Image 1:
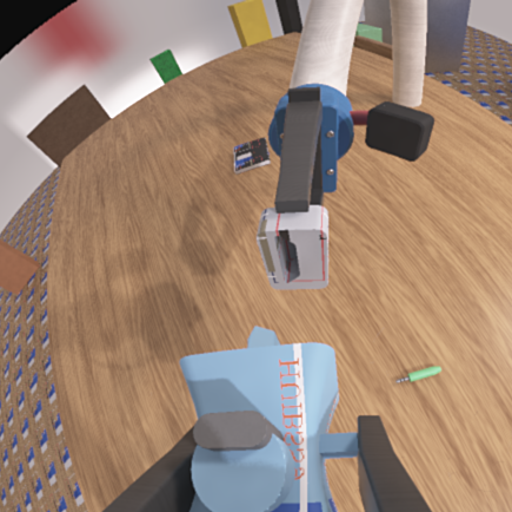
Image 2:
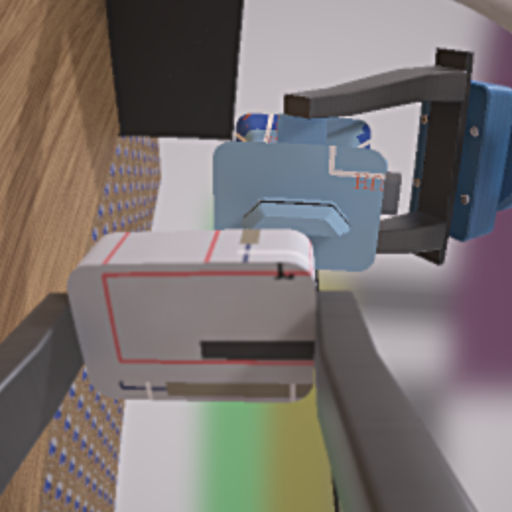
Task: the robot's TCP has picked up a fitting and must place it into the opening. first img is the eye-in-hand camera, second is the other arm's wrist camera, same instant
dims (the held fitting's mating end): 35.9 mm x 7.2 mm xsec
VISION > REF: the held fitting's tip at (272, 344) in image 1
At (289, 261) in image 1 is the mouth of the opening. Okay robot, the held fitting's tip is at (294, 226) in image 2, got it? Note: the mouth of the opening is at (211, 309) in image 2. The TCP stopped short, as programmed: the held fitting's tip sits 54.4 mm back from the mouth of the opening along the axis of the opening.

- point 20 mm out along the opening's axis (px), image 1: (285, 294)
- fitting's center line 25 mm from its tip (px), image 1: (270, 410)
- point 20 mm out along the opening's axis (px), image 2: (222, 271)
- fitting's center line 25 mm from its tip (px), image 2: (297, 199)
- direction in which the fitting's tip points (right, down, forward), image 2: [-0.04, 0.54, -0.84]
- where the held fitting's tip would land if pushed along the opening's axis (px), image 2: (294, 310)
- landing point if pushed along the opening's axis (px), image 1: (283, 236)
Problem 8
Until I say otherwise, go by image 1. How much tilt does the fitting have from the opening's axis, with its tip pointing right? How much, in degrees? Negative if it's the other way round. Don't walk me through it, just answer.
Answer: -2
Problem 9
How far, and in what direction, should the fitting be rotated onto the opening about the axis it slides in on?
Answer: 3 degrees clockwise
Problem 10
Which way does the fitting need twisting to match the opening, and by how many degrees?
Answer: Clockwise, 3°
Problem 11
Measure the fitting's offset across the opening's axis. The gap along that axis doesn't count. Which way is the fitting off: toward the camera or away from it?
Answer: Toward the camera, 18 mm.
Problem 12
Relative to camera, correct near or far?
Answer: Far
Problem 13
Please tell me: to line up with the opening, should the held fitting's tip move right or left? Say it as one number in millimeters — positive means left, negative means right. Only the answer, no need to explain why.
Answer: -4
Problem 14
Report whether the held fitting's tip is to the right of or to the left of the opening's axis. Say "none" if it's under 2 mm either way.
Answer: left
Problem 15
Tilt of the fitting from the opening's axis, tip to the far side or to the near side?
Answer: far side
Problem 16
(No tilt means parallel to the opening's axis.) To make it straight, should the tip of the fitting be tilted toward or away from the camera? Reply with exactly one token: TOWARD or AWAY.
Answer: TOWARD
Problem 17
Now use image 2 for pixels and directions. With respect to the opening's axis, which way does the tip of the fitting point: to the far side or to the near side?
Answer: far side
